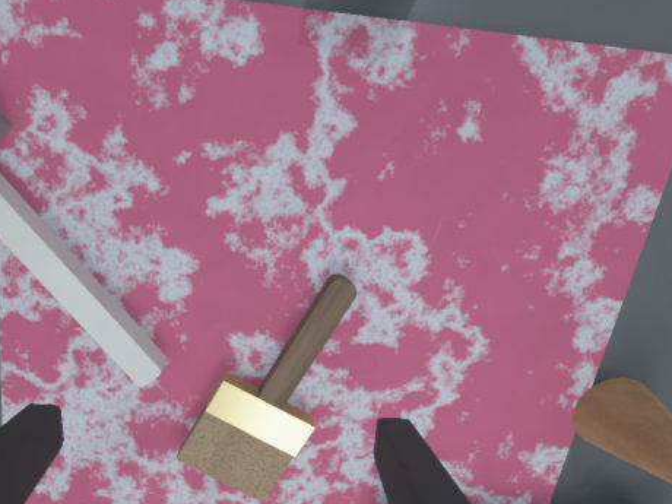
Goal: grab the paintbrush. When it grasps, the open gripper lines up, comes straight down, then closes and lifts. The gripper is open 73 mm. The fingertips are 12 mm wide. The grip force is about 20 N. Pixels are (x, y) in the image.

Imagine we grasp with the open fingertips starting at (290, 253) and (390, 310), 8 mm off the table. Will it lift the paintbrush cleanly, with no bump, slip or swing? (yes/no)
yes
